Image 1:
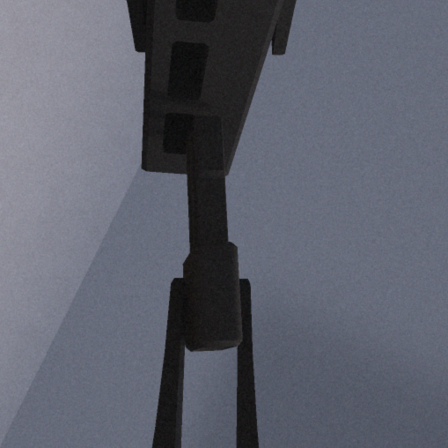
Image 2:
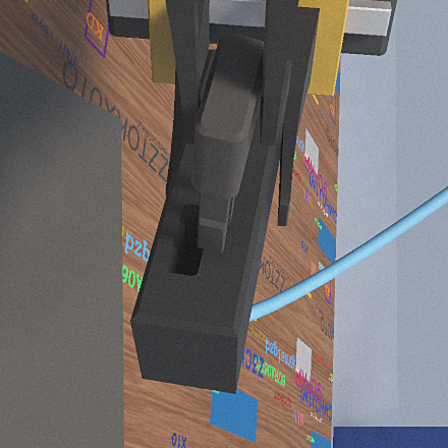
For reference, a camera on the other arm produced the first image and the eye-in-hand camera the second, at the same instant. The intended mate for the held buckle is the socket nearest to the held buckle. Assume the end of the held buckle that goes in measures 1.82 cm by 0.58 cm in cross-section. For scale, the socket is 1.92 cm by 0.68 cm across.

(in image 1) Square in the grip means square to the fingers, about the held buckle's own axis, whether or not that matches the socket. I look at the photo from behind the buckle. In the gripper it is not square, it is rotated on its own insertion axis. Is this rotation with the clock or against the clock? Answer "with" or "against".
with
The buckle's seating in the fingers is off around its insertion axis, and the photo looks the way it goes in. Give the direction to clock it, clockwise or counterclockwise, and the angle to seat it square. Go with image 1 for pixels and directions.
counterclockwise, 11.7°
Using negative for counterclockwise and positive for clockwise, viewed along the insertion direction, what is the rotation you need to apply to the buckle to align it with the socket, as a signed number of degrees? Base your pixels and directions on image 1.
-1.9°
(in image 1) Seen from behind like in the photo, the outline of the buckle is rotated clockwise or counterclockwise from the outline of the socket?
clockwise
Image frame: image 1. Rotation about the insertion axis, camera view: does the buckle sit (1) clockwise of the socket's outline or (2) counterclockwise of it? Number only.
1
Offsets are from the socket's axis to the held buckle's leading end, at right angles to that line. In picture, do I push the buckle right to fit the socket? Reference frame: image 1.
No
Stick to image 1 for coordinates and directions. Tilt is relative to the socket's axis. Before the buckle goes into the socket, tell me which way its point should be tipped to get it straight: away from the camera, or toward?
Away
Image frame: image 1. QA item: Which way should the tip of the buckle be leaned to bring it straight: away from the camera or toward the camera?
The tip should be leaned 8.0° away from the camera.
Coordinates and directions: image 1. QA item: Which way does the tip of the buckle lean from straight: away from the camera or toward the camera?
The tip leans 8.0° toward the camera.
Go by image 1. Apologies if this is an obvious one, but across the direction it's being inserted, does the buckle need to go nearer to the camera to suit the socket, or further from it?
further
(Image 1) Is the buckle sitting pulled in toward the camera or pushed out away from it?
Pulled in toward the camera, 5.2 mm.
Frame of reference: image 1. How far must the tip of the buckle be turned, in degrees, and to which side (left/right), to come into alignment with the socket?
4.5 degrees, right
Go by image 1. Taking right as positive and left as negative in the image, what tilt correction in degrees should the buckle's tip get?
4.5°
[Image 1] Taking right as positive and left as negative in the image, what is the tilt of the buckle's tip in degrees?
-4.5°
